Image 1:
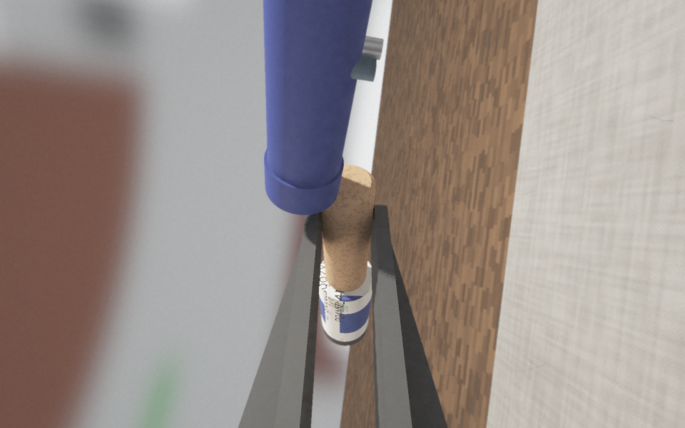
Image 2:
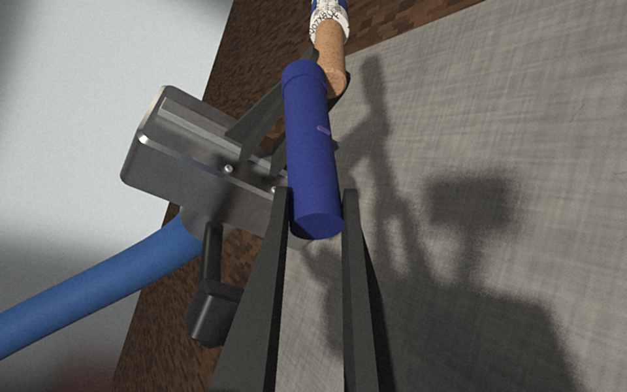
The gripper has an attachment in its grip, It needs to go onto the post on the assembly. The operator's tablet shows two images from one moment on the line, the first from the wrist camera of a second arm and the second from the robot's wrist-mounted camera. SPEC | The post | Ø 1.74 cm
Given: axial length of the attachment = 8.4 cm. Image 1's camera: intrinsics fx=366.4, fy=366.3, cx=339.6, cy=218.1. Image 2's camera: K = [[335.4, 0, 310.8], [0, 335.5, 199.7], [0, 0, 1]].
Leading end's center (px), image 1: [302, 186]
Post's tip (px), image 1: [347, 181]
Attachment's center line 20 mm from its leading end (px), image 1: [306, 133]
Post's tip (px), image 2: [329, 85]
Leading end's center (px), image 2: [303, 78]
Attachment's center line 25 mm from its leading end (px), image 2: [306, 113]
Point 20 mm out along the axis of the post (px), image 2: [329, 109]
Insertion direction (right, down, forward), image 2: [0.03, -0.78, 0.63]
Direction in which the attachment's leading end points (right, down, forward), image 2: [-0.07, -0.83, 0.55]
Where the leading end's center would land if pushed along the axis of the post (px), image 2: [303, 76]
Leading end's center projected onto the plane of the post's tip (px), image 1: [302, 190]
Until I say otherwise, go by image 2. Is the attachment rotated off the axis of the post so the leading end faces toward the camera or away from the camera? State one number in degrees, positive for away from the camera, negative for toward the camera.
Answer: -5
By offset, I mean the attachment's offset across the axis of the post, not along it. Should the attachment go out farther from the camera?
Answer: Yes
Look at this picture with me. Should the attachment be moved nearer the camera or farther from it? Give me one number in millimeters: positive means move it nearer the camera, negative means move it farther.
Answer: -4.0 mm
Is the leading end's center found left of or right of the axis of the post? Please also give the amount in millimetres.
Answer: Left, 13.3 mm
